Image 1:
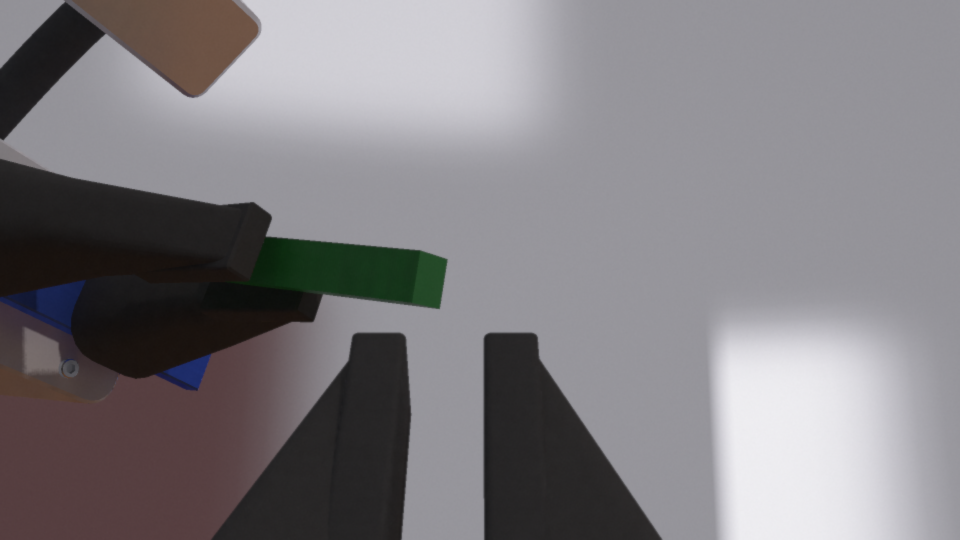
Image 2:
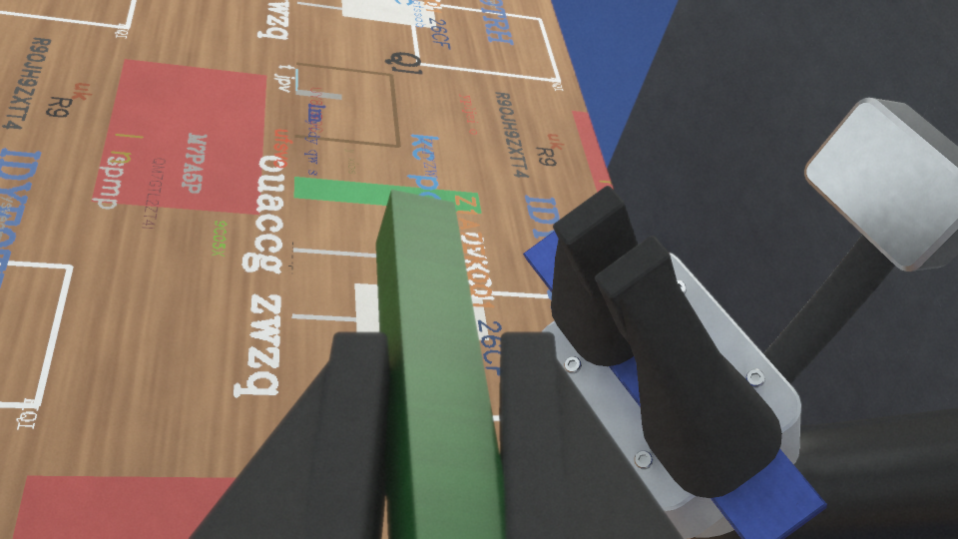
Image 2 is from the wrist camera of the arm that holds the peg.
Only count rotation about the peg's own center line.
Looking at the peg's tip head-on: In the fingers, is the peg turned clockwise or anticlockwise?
anticlockwise

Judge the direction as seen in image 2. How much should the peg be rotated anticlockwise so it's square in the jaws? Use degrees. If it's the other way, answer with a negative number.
17

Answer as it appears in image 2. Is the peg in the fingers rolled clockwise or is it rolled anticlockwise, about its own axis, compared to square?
clockwise

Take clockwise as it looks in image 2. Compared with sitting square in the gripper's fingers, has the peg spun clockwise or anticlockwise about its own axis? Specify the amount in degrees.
17 degrees clockwise
